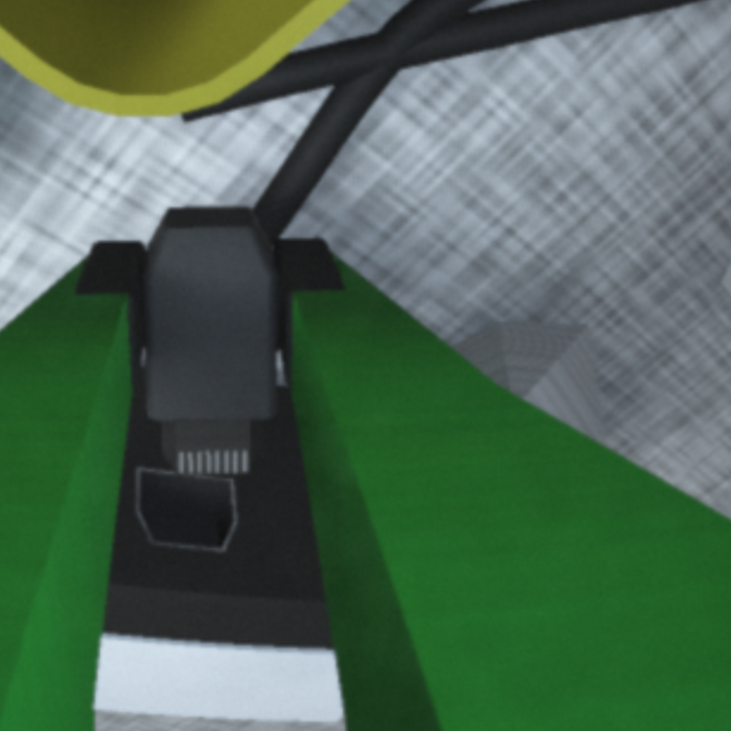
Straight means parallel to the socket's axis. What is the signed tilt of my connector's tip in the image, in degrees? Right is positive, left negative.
18°

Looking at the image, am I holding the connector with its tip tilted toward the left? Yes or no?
No

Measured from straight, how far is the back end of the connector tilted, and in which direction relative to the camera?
13°, away from the camera

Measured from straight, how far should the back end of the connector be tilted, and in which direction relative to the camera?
13°, toward the camera

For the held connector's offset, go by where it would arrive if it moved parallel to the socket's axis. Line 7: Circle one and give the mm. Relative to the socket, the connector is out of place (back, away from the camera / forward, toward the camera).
Back, away from the camera, 2.7 mm

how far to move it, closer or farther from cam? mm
closer, 2.7 mm

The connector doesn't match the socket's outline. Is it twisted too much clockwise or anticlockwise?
clockwise

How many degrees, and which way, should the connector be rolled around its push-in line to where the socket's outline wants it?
4° counterclockwise.

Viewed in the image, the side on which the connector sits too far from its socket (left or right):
Right

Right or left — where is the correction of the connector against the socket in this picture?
Left
